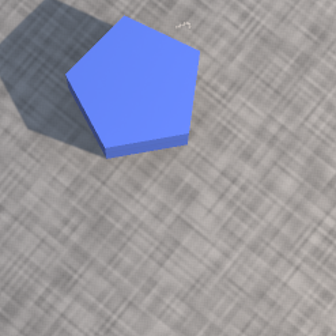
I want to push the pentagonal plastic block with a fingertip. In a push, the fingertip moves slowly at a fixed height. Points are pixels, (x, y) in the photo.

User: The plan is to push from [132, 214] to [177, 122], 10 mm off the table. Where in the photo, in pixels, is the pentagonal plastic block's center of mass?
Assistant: [137, 90]

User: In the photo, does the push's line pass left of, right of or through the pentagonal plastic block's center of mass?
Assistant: Right of it

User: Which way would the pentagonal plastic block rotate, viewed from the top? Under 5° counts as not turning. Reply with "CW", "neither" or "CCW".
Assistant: CCW
